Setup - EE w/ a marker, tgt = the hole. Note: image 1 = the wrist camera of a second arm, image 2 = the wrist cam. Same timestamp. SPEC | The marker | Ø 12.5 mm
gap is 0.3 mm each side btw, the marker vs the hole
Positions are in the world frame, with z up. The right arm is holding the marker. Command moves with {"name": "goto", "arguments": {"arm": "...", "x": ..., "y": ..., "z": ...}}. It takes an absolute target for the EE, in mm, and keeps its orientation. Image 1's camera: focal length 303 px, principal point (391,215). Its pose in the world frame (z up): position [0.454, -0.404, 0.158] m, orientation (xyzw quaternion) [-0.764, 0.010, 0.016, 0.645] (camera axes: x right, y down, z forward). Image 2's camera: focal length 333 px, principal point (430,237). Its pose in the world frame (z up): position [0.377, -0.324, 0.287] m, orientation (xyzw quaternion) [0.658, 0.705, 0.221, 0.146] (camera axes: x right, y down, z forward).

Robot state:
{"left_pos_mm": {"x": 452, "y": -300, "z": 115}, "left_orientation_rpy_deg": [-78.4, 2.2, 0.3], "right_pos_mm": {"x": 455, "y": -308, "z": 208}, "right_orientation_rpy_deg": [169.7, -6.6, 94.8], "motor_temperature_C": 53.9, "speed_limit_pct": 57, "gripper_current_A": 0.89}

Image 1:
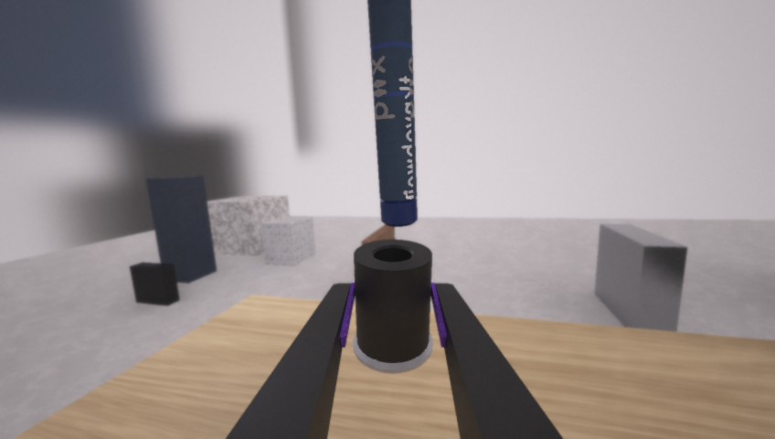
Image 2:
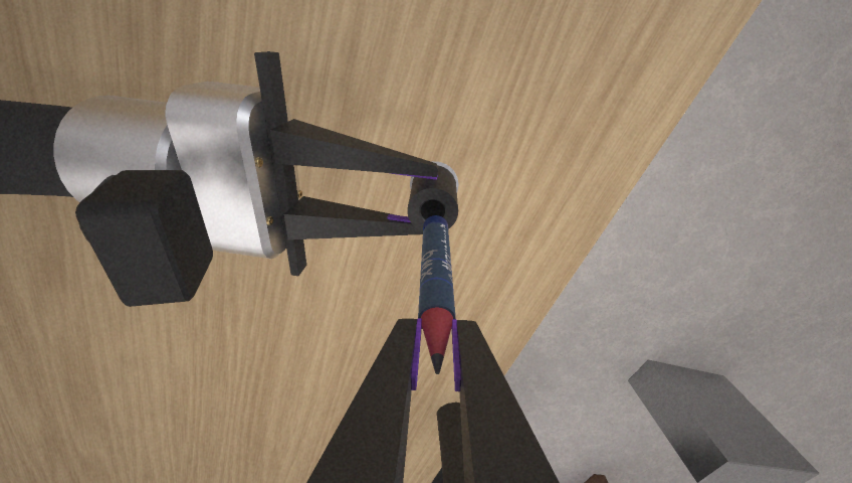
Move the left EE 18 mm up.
{"name": "goto", "arguments": {"arm": "left", "x": 452, "y": -300, "z": 133}}
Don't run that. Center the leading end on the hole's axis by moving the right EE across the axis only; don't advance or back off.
{"name": "goto", "arguments": {"arm": "right", "x": 453, "y": -310, "z": 208}}
